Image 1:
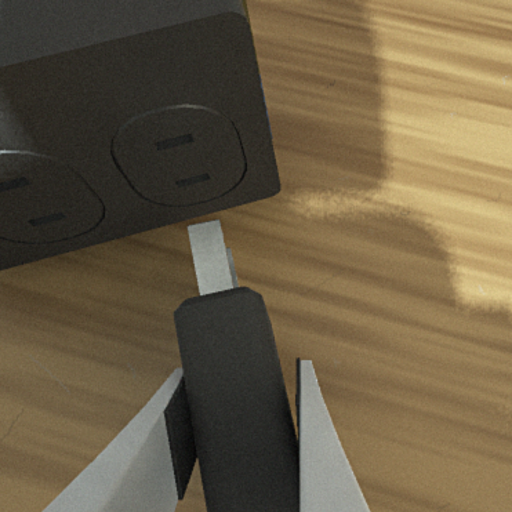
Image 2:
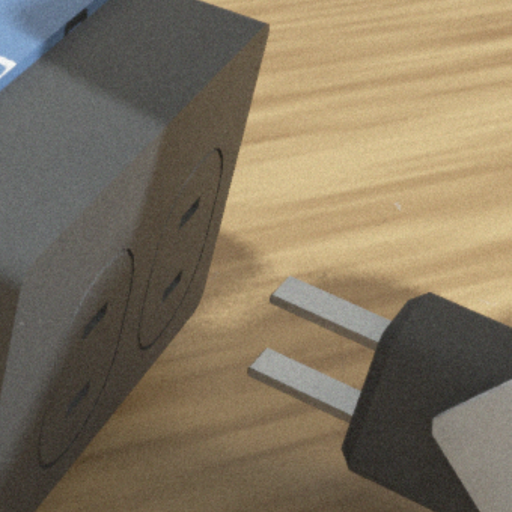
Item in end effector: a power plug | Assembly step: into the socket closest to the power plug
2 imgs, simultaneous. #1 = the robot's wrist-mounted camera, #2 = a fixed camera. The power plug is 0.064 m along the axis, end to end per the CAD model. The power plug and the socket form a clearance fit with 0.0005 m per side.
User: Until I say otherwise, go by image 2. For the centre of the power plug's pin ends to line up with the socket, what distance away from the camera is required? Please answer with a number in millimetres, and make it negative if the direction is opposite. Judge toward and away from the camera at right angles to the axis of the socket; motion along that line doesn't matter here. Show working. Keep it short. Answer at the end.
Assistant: Image 2: tip at [266, 324], socket at [180, 250]
Image 1: tip at [210, 237], socket at [184, 162]
Let g be the gap along the axis, d the offset away from image 2's camera, and s the offset downward in image 2
s ≈ 5.3 mm
In image 2 it looks 15.0 mm out along the axis: 0.97 g + 0.22 d = 15.0
In image 1 it looks 1.4 mm across the axis (right is positive): 0.9 d - 0.45 s = 1.4
Solving: g = 14.5 mm, d = 4.2 mm
Answer: -4.2

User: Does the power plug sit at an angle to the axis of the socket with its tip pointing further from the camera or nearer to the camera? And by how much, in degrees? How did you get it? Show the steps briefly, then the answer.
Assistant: If it were straight, the power plug would be seen about 80° from end-on
It's seen about 79° from end-on
Its rear end leans 80 - 79 = 1° nearer to the camera, so its tip points further from the camera
Answer: 1° further

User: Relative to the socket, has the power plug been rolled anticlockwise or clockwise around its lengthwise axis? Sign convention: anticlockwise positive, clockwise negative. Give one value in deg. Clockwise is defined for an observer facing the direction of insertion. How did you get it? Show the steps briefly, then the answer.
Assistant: Across its tip, its midline runs from [253, 364] to [279, 284]
Matched to the socket, that would run from [254, 363] to [278, 284]
So it's rolled about 2° clockwise
Answer: -2

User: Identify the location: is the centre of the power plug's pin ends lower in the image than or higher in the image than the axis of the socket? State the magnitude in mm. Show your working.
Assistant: Tip at [266, 324], socket at [180, 250]
Gap along the axis ≈ 14.4 mm
Pushed straight in, it lands at [172, 286]
Its miss has a component of 36.8 px toward the bottom of the picture
Scale that way ≈ 6.99 px/mm
Offset = 36.8 / 6.99 = 5.3 mm
Answer: 5.3 mm lower
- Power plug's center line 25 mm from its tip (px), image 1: [233, 350]
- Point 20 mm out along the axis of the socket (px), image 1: [205, 247]
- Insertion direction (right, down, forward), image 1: [-0.29, -0.92, 0.28]
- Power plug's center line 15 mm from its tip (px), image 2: [364, 370]
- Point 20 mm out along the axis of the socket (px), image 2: [313, 303]
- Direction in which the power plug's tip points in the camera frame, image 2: [-0.83, -0.39, 0.39]
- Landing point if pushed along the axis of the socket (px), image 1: [195, 180]

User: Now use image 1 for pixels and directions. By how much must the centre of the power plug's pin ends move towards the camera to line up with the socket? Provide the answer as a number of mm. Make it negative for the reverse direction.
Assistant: 6.6

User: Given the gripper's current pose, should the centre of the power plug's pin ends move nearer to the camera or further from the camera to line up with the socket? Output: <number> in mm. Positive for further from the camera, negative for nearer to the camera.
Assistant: -6.6
